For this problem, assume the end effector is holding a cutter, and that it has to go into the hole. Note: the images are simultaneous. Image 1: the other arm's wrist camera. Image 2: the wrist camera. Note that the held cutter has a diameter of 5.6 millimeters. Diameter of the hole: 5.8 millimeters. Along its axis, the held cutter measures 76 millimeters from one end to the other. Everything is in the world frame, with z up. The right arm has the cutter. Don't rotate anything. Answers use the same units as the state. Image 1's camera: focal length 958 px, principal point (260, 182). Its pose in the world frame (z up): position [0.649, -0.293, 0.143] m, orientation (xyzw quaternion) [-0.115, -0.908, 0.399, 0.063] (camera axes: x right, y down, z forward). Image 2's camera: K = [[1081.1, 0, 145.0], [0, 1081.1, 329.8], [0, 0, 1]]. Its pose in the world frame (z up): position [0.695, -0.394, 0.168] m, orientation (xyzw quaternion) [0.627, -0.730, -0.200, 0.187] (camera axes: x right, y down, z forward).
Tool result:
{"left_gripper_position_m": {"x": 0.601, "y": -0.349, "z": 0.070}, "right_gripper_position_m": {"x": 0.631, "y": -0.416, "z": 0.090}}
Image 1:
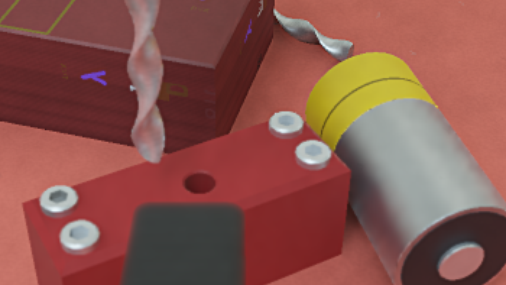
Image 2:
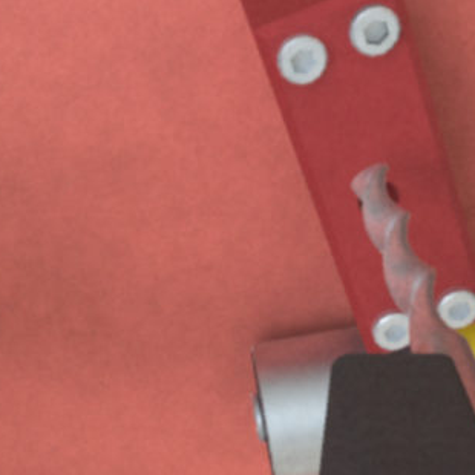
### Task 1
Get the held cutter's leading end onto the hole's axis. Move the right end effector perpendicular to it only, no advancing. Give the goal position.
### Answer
{"x": 0.622, "y": -0.419, "z": 0.090}
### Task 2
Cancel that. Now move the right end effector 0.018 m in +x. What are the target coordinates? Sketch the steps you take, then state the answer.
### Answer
Now at {"x": 0.631, "y": -0.416, "z": 0.090}
Move by {"x": 0.018, "y": 0.000, "z": 0.000}
x: 0.631 + 0.018 = 0.649
y: -0.416 + 0.000 = -0.416
z: 0.090 + 0.000 = 0.090
Final answer: {"x": 0.649, "y": -0.416, "z": 0.090}
